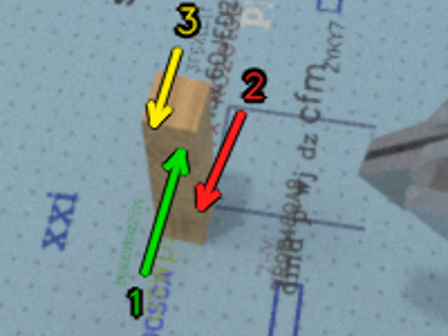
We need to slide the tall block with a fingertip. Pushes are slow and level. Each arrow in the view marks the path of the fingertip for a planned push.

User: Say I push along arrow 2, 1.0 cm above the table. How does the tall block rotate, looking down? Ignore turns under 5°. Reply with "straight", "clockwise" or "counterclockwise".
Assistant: clockwise
